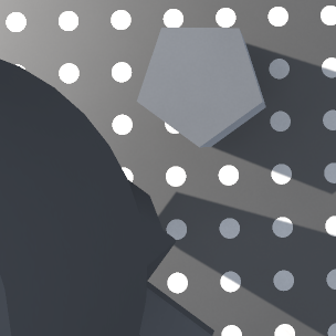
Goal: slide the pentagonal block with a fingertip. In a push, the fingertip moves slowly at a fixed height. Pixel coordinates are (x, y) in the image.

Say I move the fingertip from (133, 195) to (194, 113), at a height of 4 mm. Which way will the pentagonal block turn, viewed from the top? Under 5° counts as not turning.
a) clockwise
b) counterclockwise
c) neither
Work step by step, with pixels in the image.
In the image, it goes mostly up.
The center of mass is at (206, 85). Projected to the push's height, it's at (210, 88).
The push's line passes through the center of mass.
Pushing up, through the center of mass, slides it with almost no turn.
Answer: c
